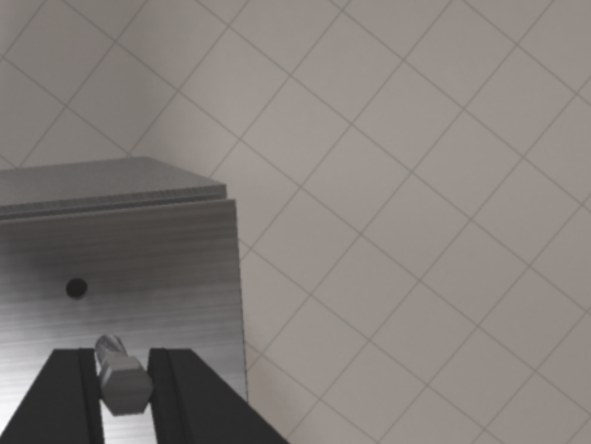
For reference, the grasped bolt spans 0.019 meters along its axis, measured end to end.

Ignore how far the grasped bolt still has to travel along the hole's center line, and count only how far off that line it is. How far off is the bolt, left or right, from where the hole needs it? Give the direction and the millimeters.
1.4 mm right
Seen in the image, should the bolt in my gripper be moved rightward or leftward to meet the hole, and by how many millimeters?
Leftward, 1.4 mm
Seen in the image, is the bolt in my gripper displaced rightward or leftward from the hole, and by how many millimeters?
Rightward, 1.4 mm
